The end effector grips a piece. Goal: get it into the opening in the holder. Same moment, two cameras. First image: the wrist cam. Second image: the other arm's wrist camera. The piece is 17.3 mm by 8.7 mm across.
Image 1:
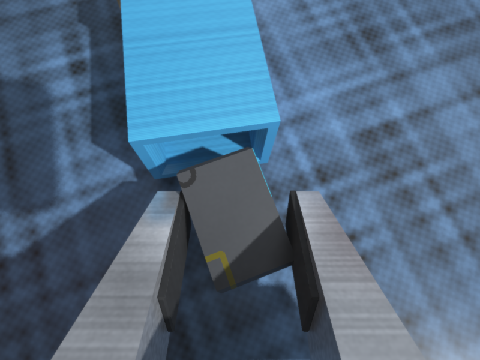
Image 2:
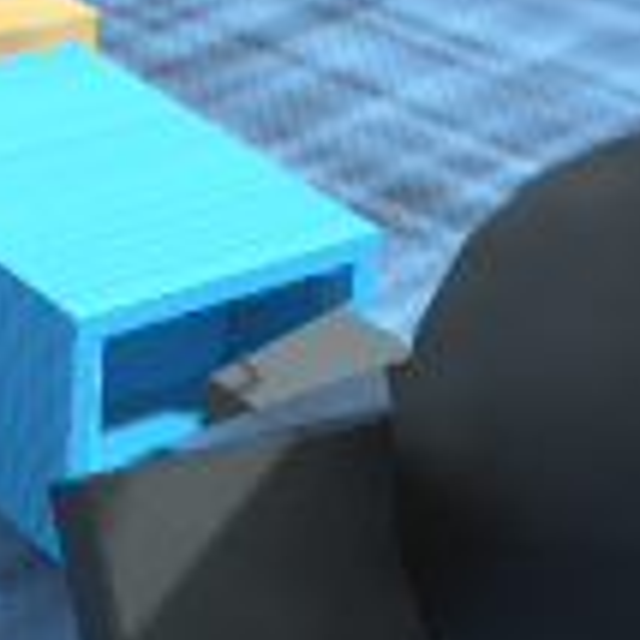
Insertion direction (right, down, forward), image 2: [-0.59, -0.55, 0.59]
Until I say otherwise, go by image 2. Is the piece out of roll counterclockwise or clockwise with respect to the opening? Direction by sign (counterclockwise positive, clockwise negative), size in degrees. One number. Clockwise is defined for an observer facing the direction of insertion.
0.9
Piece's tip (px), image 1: [214, 162]
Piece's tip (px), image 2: [262, 376]
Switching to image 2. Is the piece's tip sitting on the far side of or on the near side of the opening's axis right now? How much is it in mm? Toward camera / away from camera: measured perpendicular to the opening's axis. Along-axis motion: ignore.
Near side, 1.8 mm
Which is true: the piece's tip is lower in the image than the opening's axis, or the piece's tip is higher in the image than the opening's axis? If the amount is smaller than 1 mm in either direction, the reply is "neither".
Higher
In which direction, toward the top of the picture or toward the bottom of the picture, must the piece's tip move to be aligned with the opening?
Down
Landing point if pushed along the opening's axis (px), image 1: [212, 147]
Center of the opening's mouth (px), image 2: [221, 397]
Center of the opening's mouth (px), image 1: [209, 153]
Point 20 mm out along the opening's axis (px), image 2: [374, 507]
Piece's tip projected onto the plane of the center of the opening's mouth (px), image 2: [233, 356]
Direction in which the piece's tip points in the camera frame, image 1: [-0.35, -0.92, 0.17]
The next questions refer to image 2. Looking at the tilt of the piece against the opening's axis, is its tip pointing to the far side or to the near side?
Near side
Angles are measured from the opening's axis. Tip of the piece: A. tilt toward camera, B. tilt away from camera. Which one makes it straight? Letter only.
B
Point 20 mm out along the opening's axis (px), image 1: [221, 235]
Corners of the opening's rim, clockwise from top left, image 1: [154, 147], [258, 133], [254, 158], [167, 171]
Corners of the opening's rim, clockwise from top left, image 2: [117, 354], [336, 287], [316, 436], [106, 507]
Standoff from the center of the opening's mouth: 3.9 mm
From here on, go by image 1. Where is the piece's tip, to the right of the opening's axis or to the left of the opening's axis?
Right
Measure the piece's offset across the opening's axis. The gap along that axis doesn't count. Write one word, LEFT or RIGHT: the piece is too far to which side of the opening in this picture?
RIGHT
